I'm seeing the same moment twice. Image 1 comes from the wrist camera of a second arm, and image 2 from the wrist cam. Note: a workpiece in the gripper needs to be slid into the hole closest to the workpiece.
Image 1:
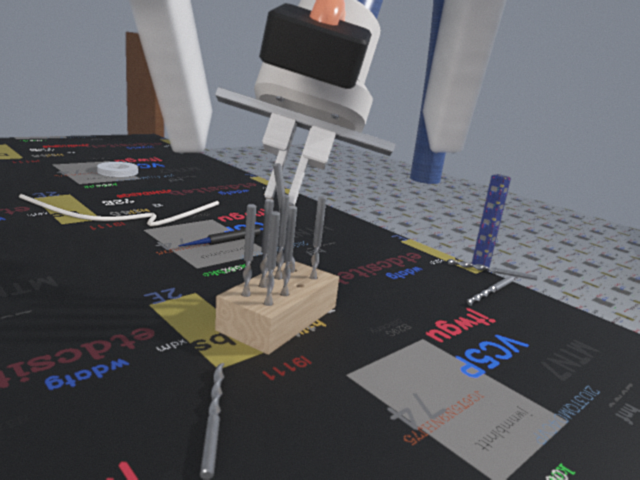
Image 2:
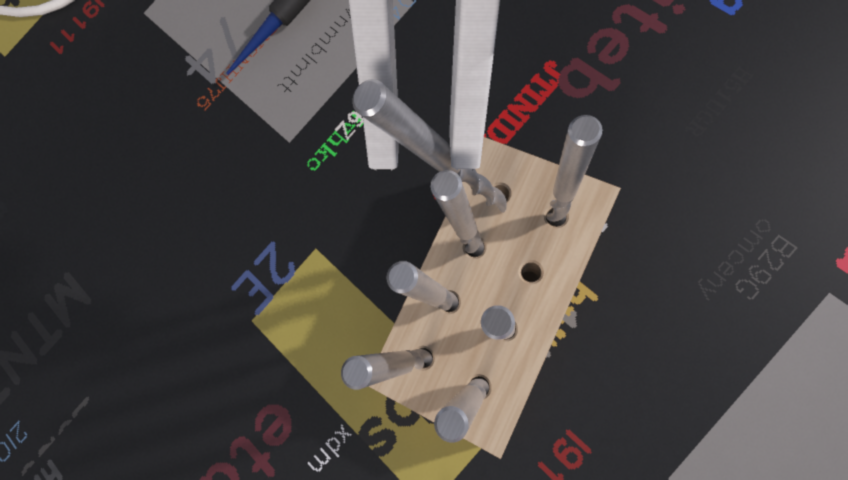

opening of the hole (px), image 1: (292, 270)
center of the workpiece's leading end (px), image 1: (292, 271)
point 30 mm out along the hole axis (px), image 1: (296, 227)
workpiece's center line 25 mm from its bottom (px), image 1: (287, 236)
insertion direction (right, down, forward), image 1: [-0.11, 0.93, 0.34]
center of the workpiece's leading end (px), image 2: (501, 204)
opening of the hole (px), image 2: (499, 193)
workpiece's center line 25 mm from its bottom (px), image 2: (473, 182)
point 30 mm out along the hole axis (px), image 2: (494, 151)
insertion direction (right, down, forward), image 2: [0.18, 0.18, 0.97]
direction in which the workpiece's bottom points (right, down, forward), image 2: [0.39, 0.11, 0.92]
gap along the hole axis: 0.4 mm
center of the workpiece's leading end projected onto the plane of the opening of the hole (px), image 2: (501, 204)
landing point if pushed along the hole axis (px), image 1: (292, 272)
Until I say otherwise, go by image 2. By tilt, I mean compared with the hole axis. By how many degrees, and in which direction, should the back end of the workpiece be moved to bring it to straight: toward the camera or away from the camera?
3°, away from the camera
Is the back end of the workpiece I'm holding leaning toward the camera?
Yes.
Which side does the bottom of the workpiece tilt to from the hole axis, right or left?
right
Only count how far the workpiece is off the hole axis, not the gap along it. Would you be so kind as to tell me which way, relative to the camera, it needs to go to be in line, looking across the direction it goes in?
Away from the camera
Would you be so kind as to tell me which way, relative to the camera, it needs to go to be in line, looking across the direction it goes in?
Away from the camera
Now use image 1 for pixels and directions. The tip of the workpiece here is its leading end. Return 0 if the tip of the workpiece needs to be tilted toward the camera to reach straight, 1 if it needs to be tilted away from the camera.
0
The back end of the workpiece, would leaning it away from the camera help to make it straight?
Yes
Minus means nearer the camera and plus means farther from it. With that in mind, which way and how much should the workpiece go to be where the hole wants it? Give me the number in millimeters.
+3.1 mm
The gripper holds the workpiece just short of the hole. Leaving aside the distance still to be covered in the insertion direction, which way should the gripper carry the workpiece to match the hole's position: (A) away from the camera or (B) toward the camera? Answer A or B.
A
